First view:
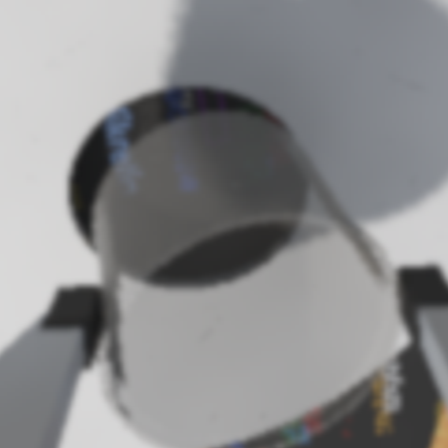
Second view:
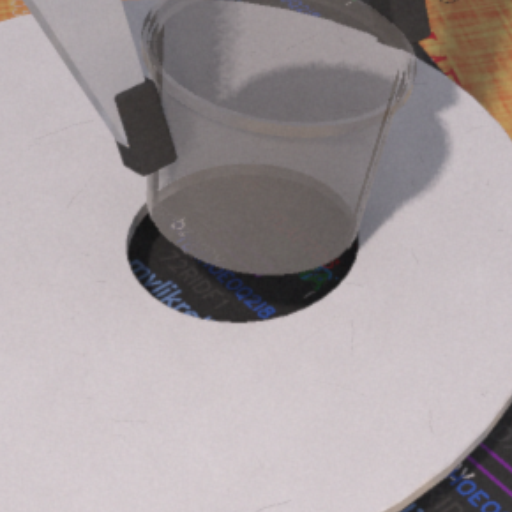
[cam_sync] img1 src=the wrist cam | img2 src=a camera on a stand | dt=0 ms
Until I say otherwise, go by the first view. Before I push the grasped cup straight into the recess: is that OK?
No. Swing the grasped cup's rear end 10° left and 2° to the near side, pivoting on its leading end. Shift the grasped cup 3.1 mm left. Then guide it straight in.
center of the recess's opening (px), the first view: [189, 192]
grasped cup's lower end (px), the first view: [208, 209]
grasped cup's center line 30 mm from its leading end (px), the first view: [253, 332]
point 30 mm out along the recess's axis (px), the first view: [194, 306]
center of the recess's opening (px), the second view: [242, 238]
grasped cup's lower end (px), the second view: [253, 203]
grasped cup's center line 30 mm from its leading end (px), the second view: [278, 57]
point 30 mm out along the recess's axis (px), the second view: [234, 103]
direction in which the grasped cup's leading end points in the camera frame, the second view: [-0.11, 0.71, 0.70]
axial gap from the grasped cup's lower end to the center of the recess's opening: 6.4 mm
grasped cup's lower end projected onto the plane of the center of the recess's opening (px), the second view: [254, 230]
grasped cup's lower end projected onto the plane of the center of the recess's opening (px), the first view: [206, 188]

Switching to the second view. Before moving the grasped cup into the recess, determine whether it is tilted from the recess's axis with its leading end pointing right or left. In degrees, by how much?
left, 10°

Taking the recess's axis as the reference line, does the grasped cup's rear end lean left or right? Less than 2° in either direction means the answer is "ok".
right
